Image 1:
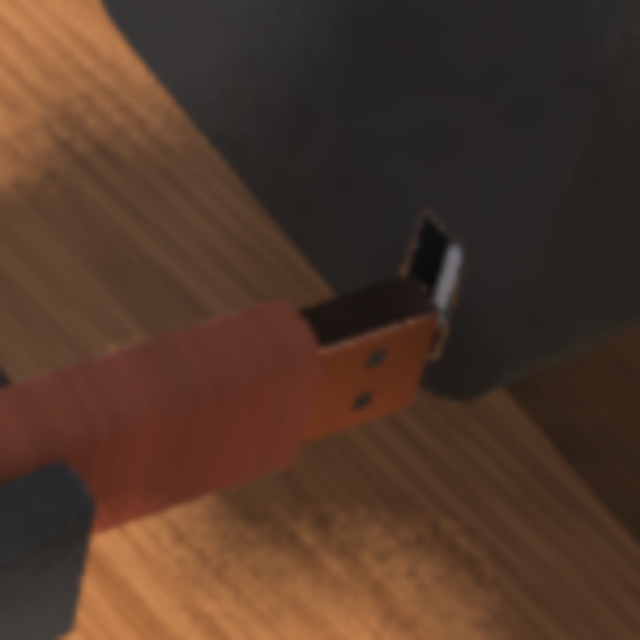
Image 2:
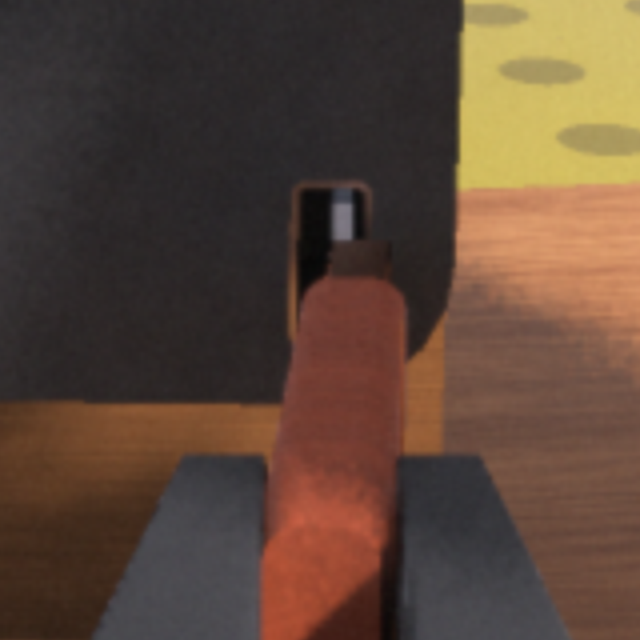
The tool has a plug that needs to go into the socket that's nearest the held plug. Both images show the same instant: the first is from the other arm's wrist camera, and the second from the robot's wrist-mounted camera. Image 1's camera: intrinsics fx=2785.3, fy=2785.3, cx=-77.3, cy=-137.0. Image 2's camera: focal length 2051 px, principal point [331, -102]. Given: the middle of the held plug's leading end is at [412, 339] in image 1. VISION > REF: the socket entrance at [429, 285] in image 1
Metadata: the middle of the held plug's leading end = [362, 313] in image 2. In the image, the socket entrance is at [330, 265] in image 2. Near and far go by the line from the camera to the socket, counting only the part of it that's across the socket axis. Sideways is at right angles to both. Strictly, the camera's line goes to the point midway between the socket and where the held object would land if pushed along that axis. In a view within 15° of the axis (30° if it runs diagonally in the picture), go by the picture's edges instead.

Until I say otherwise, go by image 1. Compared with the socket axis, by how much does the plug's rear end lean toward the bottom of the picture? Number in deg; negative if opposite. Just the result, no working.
-4
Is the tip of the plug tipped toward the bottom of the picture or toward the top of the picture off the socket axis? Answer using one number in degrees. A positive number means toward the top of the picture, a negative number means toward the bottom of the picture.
-4
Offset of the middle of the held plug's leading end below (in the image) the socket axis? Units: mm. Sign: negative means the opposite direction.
3.4
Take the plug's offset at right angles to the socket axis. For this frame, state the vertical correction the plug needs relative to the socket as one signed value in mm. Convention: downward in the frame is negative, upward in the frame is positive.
+3.4 mm
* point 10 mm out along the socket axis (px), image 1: [330, 327]
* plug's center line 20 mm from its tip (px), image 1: [201, 411]
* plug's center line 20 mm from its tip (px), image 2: [347, 430]
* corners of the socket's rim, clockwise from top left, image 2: [297, 187], [366, 187], [363, 342], [295, 341]
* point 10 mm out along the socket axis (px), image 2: [330, 321]
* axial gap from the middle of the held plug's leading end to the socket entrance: 2.9 mm
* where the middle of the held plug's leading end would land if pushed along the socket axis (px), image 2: [361, 297]
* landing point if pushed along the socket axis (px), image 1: [441, 326]
